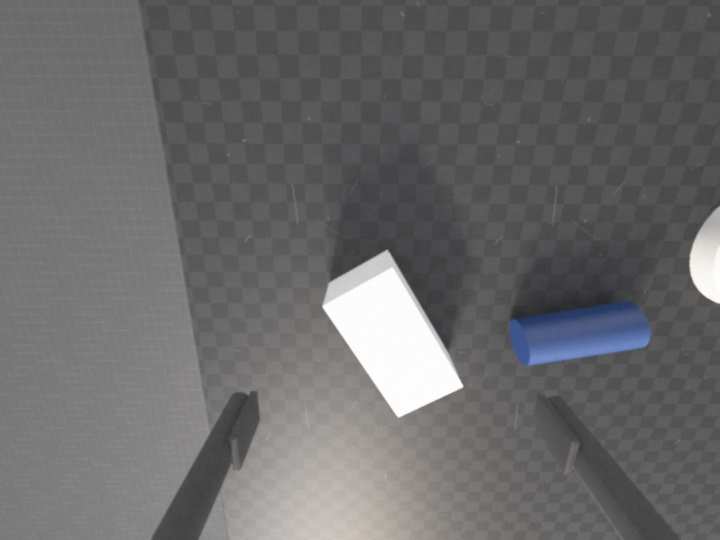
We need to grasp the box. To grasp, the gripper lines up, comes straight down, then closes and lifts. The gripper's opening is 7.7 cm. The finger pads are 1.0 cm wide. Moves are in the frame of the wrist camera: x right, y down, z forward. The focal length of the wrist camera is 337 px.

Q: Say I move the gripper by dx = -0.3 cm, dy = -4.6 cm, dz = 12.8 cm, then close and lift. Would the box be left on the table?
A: Yes.
